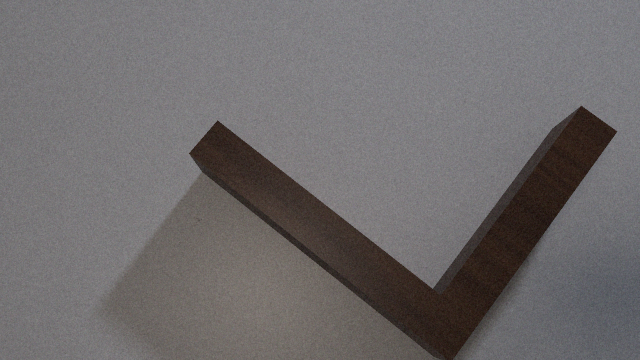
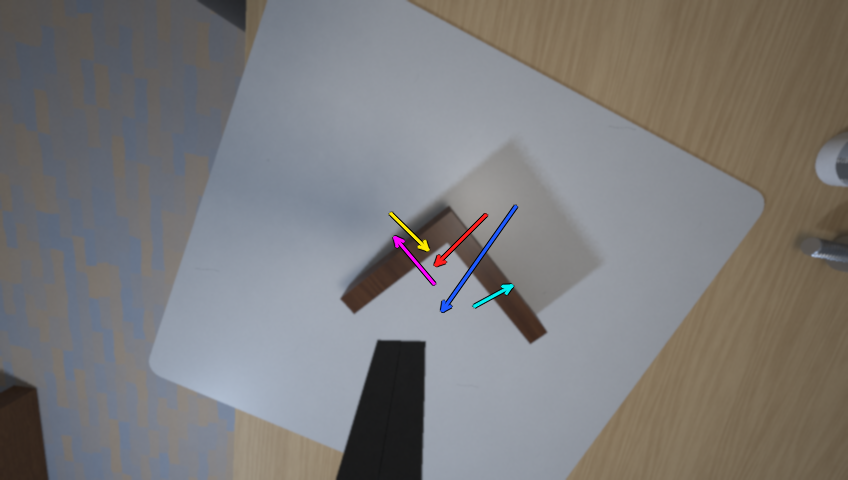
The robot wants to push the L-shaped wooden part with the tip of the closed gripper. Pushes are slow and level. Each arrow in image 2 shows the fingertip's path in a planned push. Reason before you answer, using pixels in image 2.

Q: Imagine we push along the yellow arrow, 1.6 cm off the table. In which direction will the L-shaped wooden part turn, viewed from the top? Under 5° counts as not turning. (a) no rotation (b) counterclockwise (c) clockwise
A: Center of mass: (448, 270)
Path: (390, 213) to (427, 249)
The line of the push goes through the center of mass.
That leaves almost no lever to turn it.
Answer: a
